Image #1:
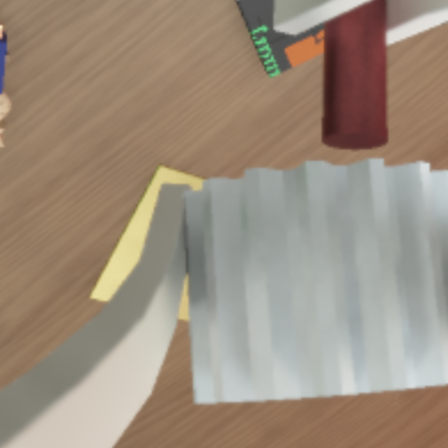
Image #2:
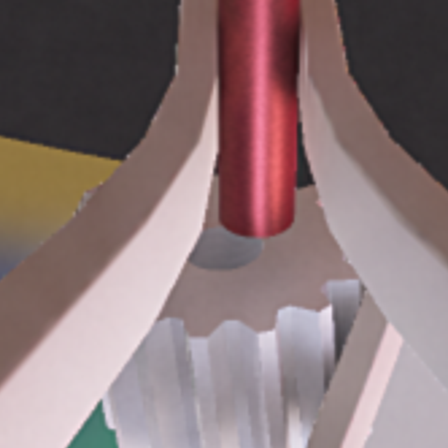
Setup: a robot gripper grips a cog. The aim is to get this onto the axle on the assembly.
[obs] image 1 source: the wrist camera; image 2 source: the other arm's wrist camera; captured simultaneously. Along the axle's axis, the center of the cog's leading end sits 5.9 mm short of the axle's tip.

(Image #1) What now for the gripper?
Swing the cog's back end 6° left, pivoting on its leading end. Shift the cog 4.1 mm right. Then push it straight on.
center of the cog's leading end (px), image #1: [317, 192]
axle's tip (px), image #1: [354, 141]
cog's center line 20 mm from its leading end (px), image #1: [333, 371]
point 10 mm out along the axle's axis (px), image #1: [354, 228]
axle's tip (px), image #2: [256, 215]
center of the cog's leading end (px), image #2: [223, 247]
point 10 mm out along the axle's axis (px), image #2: [255, 292]
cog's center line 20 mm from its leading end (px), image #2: [239, 388]
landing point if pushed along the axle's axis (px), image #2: [222, 201]
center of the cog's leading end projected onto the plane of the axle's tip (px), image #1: [318, 141]

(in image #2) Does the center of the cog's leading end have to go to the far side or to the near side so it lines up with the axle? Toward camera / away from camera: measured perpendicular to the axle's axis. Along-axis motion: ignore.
near side

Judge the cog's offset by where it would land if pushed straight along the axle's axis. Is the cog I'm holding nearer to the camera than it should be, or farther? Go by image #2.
It's farther than it should be.

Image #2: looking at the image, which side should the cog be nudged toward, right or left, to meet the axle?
right

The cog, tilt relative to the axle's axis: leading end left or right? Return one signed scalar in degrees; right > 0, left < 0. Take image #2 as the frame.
-5

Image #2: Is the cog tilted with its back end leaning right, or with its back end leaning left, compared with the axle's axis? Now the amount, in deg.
right, 5°
